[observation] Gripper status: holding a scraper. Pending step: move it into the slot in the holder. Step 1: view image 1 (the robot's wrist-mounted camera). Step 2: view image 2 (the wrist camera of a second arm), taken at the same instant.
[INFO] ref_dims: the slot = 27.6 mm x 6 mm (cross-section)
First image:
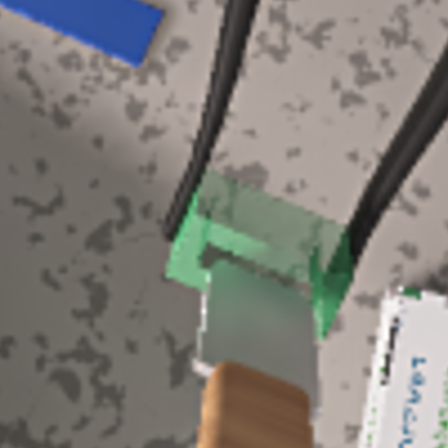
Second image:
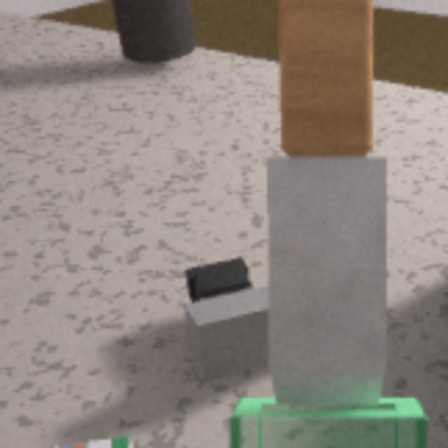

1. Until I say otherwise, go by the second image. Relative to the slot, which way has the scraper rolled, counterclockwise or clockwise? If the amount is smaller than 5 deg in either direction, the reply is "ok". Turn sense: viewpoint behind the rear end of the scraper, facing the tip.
ok
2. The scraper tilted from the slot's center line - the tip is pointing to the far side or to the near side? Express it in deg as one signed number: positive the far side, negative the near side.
0
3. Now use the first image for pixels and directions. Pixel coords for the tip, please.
[261, 278]
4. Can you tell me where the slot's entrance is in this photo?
[260, 278]
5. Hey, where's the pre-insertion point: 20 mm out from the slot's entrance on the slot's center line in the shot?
[258, 317]
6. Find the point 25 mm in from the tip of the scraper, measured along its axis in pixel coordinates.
[259, 329]
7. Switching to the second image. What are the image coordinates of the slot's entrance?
[328, 407]
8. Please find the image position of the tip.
[327, 404]
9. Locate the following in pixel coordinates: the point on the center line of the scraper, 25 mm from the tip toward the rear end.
[327, 281]
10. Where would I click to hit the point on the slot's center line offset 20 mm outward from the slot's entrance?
[328, 308]
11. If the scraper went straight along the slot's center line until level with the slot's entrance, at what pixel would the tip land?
[327, 407]
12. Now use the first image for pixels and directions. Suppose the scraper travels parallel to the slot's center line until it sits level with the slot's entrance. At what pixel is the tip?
[261, 277]
